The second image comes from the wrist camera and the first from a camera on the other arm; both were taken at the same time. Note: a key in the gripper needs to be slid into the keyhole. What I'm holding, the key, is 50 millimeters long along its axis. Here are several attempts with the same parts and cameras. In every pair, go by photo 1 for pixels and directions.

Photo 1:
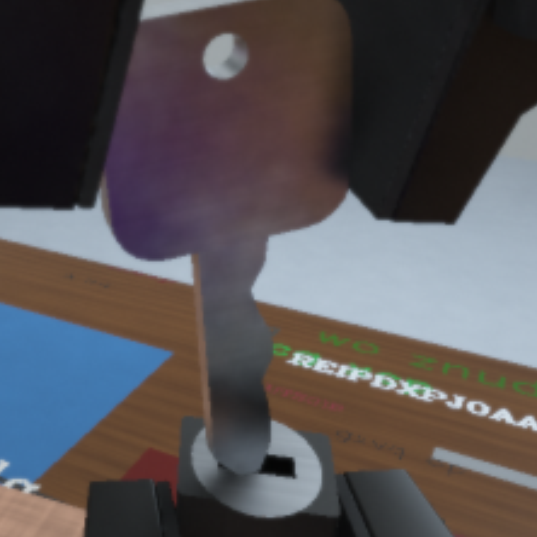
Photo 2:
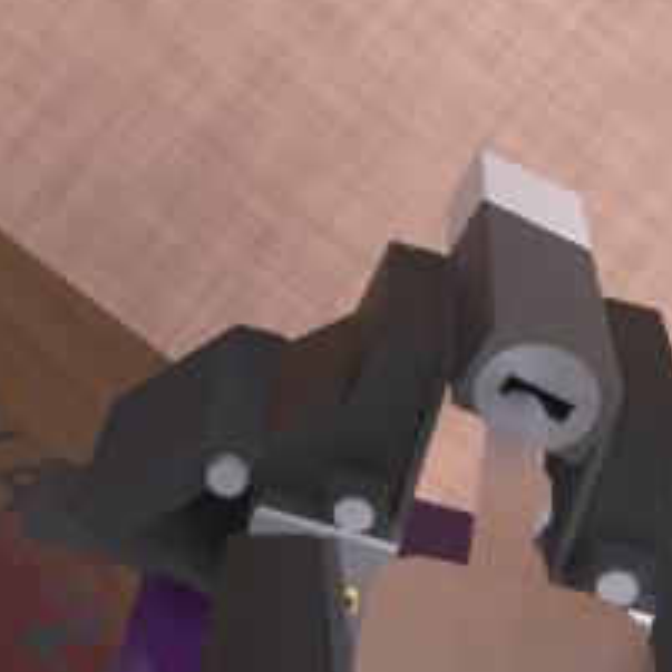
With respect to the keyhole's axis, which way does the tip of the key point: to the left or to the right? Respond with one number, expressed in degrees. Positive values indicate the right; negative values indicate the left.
+7
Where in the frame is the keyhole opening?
(255, 462)

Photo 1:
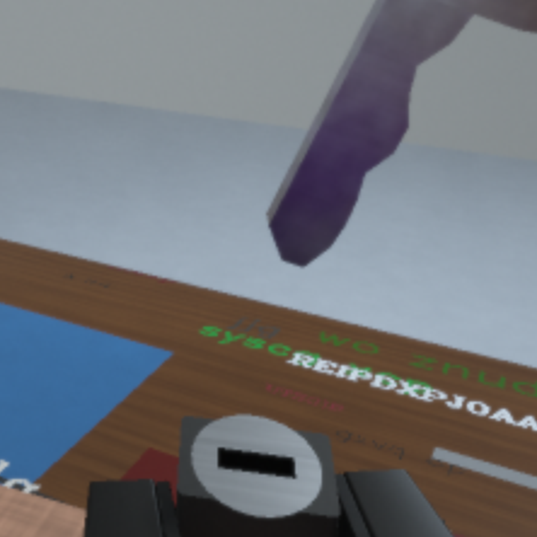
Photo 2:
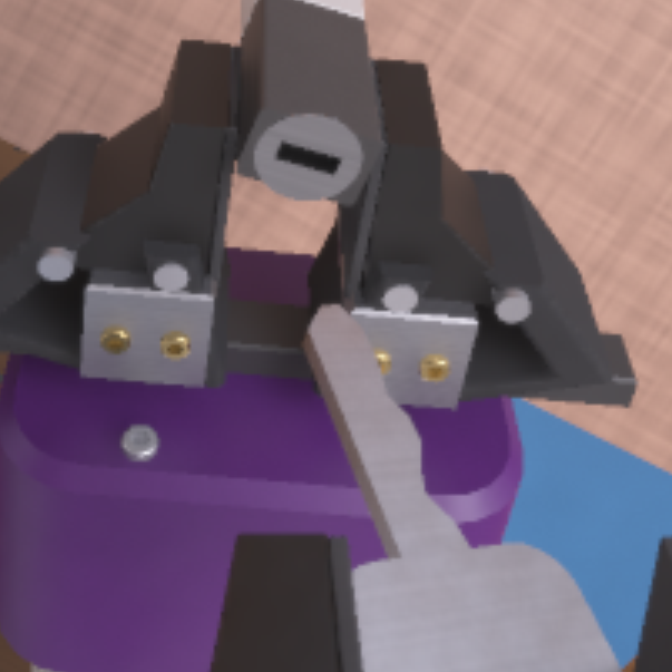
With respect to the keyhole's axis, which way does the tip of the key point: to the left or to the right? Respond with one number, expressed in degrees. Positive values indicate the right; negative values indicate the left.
-18
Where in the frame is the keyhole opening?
(255, 462)
